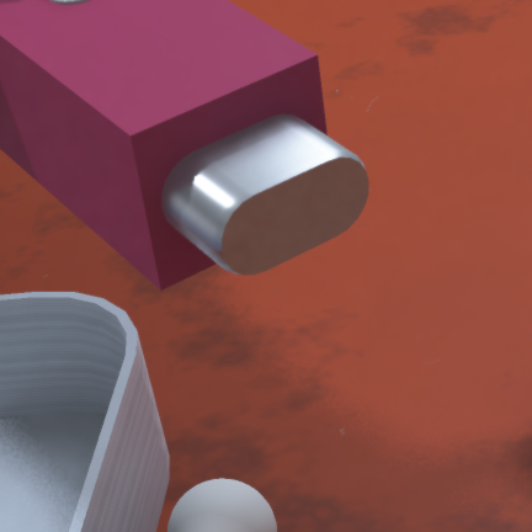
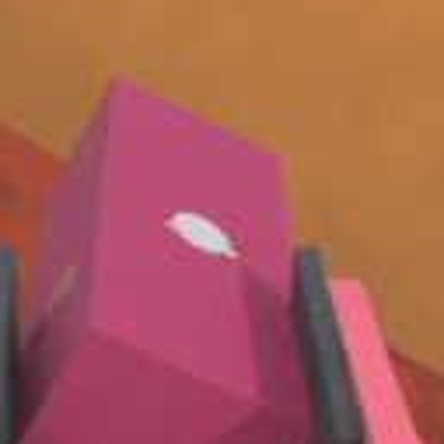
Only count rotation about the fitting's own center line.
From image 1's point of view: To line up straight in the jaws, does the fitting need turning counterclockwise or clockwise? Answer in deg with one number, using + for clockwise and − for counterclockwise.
26
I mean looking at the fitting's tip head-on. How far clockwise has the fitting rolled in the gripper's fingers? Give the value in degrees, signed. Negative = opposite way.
-26
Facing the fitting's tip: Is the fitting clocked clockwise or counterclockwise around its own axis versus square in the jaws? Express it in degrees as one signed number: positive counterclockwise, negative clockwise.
26
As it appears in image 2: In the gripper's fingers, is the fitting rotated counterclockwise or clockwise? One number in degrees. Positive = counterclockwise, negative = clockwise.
-26
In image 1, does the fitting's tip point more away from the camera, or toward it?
toward
